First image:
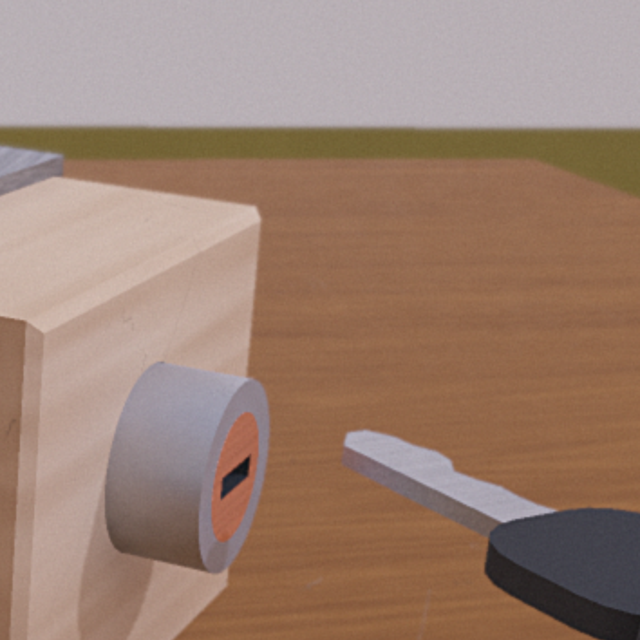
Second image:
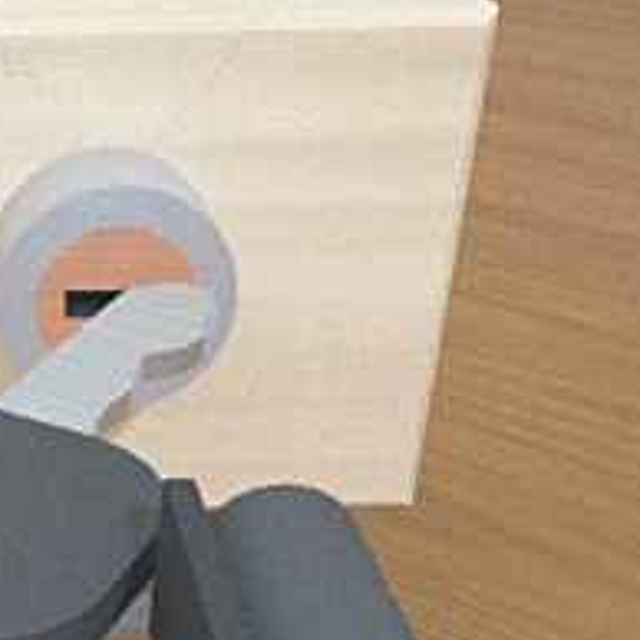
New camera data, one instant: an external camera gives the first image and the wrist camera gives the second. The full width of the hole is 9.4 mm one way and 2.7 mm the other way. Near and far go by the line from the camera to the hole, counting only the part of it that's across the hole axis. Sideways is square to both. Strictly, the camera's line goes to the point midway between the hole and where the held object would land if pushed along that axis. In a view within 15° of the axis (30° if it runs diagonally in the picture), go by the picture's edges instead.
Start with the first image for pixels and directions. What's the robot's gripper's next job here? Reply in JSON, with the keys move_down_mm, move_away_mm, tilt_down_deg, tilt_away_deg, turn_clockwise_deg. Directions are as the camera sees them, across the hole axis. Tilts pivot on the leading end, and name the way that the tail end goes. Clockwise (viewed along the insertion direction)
{"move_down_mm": 6.6, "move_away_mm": -2.4, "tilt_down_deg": -11, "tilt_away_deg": 30, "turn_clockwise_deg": -1}

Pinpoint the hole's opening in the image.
[235, 477]

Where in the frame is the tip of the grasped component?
[355, 441]

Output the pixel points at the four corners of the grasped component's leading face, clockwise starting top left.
[347, 433], [365, 430], [363, 449], [344, 452]

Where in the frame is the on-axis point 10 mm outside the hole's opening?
[320, 495]

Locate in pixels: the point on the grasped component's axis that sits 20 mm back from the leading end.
[485, 503]

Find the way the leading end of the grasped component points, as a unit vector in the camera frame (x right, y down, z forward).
[-0.53, -0.32, 0.78]

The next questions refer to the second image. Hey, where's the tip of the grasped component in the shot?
[193, 299]

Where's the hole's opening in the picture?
[115, 303]

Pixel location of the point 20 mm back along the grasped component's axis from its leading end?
[86, 398]

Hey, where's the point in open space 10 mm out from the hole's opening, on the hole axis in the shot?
[131, 349]

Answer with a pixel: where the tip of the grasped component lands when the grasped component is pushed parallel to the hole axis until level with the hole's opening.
[169, 246]

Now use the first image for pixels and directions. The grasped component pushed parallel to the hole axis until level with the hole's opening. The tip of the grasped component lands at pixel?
[253, 421]
